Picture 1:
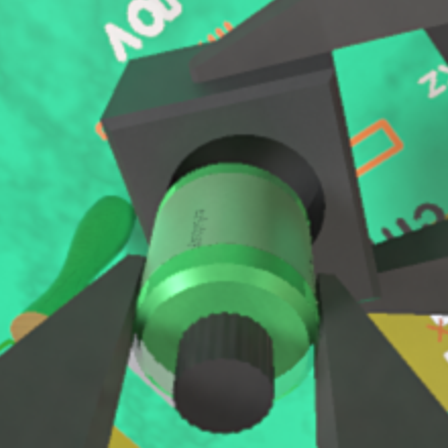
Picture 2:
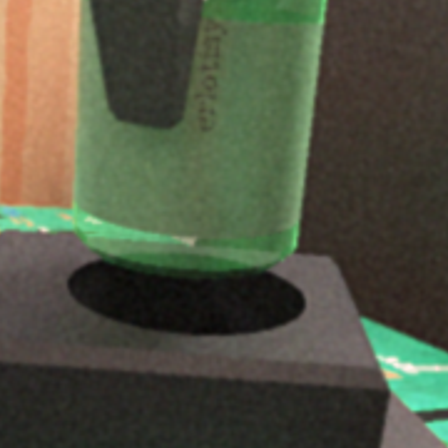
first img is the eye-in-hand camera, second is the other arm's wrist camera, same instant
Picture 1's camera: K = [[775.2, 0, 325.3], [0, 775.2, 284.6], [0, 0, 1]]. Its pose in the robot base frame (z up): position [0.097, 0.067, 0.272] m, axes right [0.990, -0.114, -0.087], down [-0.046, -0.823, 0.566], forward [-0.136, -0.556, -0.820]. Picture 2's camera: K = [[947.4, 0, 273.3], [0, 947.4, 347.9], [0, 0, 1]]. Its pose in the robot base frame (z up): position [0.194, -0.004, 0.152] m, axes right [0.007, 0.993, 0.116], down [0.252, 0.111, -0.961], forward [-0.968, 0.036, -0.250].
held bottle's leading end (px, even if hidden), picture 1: [233, 228]
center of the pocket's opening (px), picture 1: [246, 208]
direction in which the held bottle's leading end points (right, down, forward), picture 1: [-0.07, -0.56, 0.83]
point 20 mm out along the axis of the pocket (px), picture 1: [243, 256]
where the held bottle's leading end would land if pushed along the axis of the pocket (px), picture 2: [181, 282]
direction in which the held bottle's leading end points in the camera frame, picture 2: [-0.11, 0.91, 0.40]
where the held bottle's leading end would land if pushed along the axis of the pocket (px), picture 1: [234, 215]
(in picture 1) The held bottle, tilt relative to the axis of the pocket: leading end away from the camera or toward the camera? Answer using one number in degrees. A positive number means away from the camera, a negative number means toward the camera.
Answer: -0.3
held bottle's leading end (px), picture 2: [185, 245]
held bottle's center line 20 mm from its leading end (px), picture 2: [195, 108]
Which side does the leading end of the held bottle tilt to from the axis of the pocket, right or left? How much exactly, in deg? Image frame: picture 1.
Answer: 0.8° left
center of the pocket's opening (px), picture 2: [188, 289]
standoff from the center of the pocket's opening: 6 mm
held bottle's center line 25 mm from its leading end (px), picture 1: [229, 294]
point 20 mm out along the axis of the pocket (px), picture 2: [200, 154]
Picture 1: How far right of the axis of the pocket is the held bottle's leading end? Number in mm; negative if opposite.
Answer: -2
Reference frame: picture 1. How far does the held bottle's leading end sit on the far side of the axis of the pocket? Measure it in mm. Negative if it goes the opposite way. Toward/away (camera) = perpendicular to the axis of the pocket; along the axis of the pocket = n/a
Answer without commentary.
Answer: 2
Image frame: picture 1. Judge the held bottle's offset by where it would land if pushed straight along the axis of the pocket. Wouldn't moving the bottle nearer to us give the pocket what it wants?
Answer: Yes
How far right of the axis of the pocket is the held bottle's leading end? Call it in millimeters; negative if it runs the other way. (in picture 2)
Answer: -1
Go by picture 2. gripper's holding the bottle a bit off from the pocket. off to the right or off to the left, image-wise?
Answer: to the left
